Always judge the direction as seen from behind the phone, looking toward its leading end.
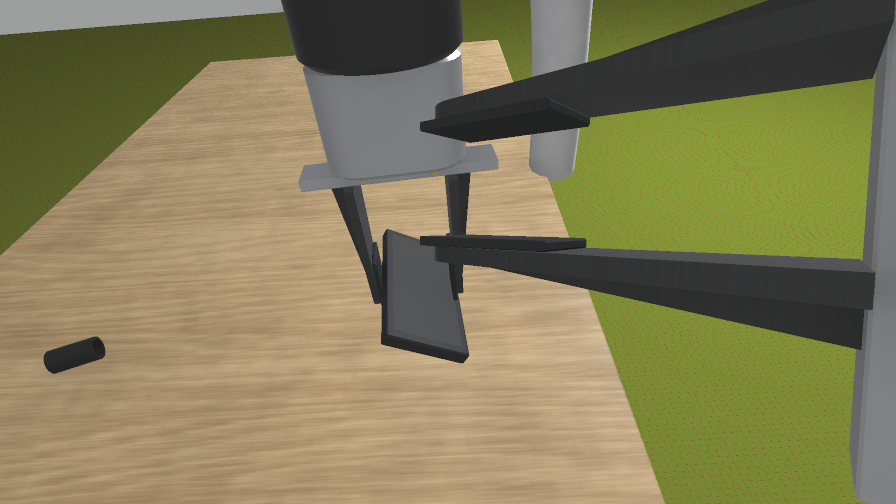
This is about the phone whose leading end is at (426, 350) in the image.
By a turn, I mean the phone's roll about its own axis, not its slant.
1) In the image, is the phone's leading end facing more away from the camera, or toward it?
toward
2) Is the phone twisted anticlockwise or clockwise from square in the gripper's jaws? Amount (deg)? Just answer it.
anticlockwise, 31.0°
